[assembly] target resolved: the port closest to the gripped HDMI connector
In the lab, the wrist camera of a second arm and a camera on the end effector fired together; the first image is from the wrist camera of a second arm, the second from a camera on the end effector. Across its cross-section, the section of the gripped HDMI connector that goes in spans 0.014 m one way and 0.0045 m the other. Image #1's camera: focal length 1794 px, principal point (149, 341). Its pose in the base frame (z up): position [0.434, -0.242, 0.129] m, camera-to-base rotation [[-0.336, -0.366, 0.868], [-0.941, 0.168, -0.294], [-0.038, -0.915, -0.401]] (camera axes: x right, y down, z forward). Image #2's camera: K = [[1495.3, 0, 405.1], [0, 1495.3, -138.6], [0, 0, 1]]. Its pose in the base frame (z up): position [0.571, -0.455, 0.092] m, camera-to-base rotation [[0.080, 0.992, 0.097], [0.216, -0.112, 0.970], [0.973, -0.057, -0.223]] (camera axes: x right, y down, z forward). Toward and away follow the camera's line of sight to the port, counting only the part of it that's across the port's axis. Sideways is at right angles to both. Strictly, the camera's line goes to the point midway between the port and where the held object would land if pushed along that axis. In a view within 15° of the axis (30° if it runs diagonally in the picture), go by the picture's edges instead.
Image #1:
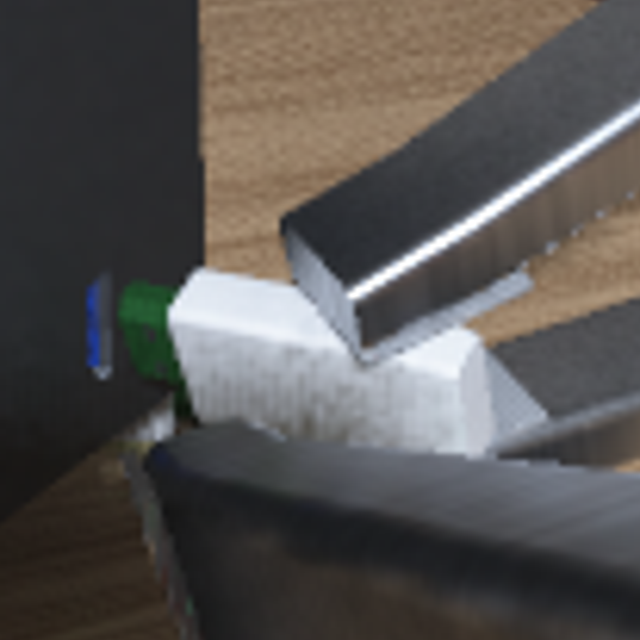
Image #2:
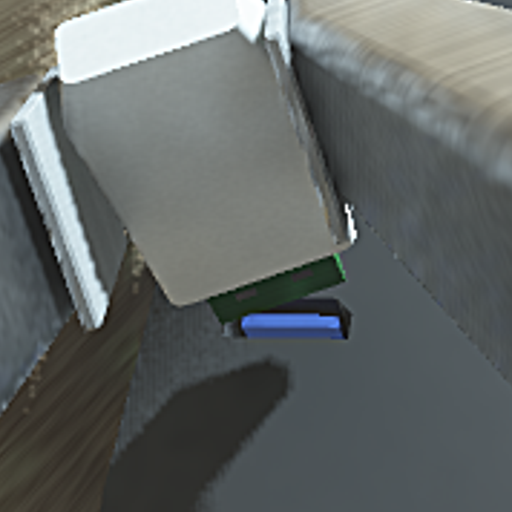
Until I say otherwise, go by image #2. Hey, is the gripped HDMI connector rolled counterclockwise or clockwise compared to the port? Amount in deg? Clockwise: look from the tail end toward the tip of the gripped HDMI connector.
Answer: 22 degrees counterclockwise
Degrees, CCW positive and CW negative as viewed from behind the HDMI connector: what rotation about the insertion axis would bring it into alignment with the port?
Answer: -22°
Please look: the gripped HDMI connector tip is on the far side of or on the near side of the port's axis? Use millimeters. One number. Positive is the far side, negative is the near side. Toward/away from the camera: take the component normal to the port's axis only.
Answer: 0.2
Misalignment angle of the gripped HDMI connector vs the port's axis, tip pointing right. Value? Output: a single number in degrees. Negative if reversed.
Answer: 0
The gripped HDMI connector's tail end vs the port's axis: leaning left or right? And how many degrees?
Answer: 0 degrees
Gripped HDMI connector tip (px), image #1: (135, 333)
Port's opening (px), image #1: (99, 327)
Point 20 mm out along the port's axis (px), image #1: (237, 356)
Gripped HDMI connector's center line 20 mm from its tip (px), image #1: (276, 362)
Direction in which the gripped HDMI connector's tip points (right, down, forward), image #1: [-0.86, -0.18, 0.49]
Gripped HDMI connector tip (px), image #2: (280, 286)
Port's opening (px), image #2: (288, 317)
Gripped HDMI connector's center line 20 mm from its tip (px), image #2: (228, 185)
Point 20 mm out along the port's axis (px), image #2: (238, 221)
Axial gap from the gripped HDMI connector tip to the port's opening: 5.7 mm
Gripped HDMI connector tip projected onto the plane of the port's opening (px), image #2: (293, 312)
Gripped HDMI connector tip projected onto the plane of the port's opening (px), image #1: (97, 326)
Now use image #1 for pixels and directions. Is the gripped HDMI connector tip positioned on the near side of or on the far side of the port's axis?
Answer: Near side
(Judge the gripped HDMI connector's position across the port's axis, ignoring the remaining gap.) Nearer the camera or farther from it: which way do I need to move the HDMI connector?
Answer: Farther from it.
